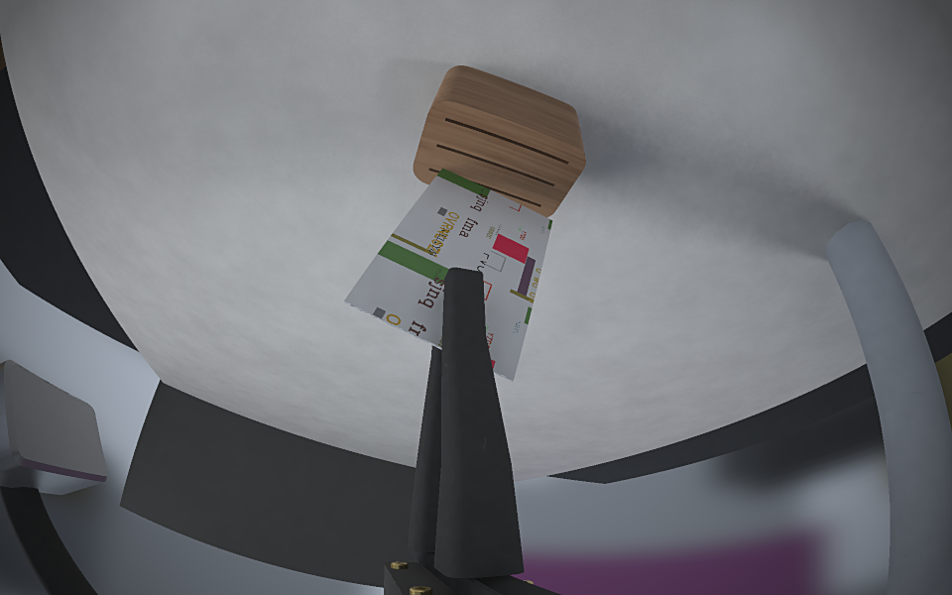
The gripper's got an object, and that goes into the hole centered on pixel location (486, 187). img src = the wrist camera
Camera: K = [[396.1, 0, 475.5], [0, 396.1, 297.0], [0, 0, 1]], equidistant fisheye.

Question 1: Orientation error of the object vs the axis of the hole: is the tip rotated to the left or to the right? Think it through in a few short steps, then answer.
Tip at x=497, y=194
50 mm back along its center line: x=464, y=263
If it were straight, that would be at x=487, y=283
The difference has a component of 25.4 px to the left
At about 2.85 px/mm, that's 25.4 / 2.85 = 8.9 mm
Its back end leans asin(8.9 / 50) = 10° that way, so its tip points to the right
Answer: Right
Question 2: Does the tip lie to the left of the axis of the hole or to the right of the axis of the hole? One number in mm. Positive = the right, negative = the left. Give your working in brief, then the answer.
Tip at x=497, y=194, hole at x=486, y=187
Gap along the axis ≈ 5.8 mm
Pushed straight in, it lands at x=498, y=186
Its miss has a component of 11.8 px to the right
Scale that way ≈ 2.21 px/mm
Offset = 11.8 / 2.21 = 5.3 mm
Answer: 5.3
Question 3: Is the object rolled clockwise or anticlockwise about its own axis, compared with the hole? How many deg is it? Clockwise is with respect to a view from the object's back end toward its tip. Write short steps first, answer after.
Across its tip, its midline runs from x=445, y=169 to x=549, y=219
Matched to the hole, that would run from x=445, y=169 to x=549, y=219
So it's rolled about 0°
Answer: 0°
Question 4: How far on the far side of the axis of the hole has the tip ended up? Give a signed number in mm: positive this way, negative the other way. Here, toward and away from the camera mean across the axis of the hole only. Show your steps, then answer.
Tip at x=497, y=194, hole at x=486, y=187
Gap along the axis ≈ 5.8 mm
Pushed straight in, it lands at x=498, y=186
Its miss has a component of 2.7 px nearer to the camera
Scale that way ≈ 1.7 px/mm
Offset = 2.7 / 1.7 = 1.6 mm
Answer: -1.6
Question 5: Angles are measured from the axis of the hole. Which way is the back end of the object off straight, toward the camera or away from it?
Toward the camera, by 9°.
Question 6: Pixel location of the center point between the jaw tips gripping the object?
x=458, y=286
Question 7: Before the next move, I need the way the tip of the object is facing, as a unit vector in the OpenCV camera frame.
[0.27, -0.68, 0.68]
